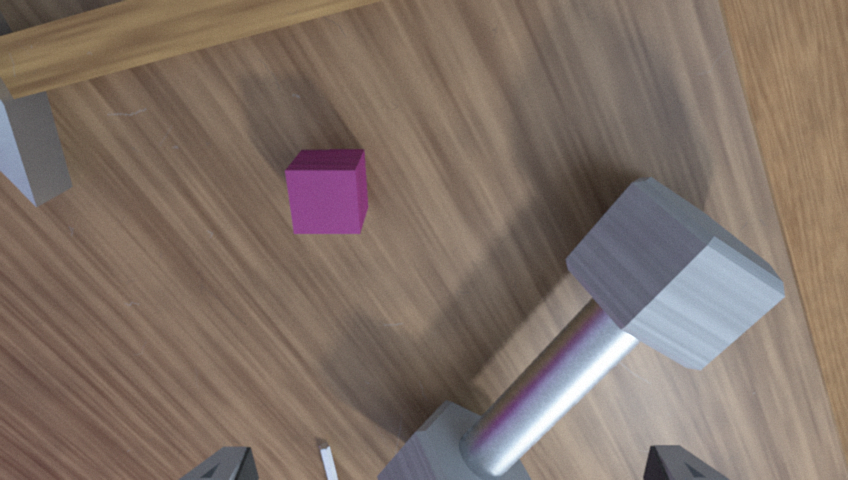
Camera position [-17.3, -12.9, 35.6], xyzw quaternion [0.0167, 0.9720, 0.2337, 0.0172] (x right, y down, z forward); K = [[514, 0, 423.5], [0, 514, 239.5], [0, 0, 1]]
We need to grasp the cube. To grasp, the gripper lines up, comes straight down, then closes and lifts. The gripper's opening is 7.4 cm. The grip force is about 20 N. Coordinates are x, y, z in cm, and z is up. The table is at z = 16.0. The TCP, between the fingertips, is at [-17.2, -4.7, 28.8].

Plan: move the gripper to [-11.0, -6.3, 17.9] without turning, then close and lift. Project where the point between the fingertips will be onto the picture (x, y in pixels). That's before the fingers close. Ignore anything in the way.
[274, 184]

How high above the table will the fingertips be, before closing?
1.9 cm

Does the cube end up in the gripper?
Yes

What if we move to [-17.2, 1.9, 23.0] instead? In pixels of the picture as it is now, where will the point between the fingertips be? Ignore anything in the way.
[449, 451]

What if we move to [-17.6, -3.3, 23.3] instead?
[459, 337]
